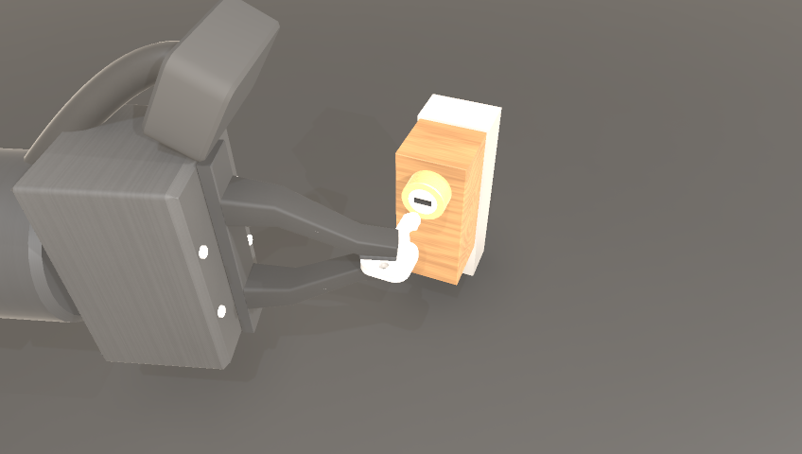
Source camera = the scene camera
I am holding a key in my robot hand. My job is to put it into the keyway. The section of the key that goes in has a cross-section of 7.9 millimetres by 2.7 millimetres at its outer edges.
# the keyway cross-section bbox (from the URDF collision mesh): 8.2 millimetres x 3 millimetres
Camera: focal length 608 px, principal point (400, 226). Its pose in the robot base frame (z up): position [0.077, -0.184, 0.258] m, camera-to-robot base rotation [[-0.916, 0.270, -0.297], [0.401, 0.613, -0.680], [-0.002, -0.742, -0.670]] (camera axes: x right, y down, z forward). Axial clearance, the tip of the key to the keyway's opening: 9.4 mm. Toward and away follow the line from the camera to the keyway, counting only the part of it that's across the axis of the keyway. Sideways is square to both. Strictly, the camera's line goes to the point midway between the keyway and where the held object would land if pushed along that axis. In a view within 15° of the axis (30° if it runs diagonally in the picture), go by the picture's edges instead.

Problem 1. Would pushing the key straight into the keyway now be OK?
Yes. It's lined up and straight, so guide it straight in.
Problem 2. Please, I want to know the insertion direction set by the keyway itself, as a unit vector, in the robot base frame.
[-0.71, -0.70, 0.00]
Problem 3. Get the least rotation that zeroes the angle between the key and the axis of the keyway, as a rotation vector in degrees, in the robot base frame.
[0, 0, 0]
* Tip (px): (415, 214)
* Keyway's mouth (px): (422, 201)
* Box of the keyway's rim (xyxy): [414, 197, 431, 206]
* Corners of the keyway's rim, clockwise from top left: (414, 197), (431, 201), (431, 206), (414, 202)
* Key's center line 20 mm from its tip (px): (398, 243)
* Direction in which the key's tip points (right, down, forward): [0.37, -0.62, 0.69]
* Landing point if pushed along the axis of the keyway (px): (422, 202)
